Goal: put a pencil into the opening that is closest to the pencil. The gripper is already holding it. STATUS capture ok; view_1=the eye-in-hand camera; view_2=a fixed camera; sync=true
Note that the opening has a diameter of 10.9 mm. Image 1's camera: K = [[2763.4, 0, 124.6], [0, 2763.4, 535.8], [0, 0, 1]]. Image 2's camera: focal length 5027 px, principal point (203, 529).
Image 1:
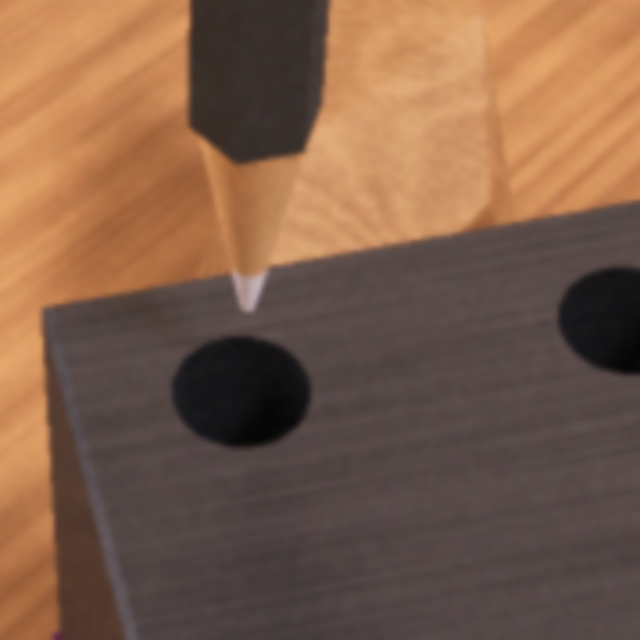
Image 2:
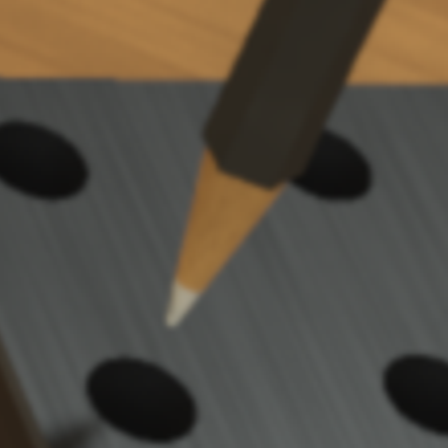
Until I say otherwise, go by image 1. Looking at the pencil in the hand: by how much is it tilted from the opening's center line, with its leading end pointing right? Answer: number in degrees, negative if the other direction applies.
0
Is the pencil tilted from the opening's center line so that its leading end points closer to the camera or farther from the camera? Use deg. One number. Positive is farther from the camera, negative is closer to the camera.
0
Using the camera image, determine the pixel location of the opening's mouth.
(241, 391)
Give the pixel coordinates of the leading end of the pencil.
(247, 306)
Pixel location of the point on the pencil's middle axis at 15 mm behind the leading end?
(253, 174)
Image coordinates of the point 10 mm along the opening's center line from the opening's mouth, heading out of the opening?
(244, 311)
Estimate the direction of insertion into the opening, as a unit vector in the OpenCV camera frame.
[0.01, 0.55, 0.83]
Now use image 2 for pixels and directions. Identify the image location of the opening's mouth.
(141, 400)
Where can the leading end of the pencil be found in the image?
(171, 322)
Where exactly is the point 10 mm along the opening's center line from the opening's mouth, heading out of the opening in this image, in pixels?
(177, 323)
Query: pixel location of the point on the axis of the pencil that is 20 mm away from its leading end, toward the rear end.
(247, 162)
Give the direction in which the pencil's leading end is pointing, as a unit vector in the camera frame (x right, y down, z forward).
[-0.34, 0.67, 0.66]
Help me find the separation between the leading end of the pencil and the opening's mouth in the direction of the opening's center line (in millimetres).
9.9
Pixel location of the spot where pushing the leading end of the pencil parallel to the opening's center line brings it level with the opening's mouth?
(135, 397)
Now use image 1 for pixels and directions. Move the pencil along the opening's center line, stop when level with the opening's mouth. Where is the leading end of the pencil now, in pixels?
(244, 385)
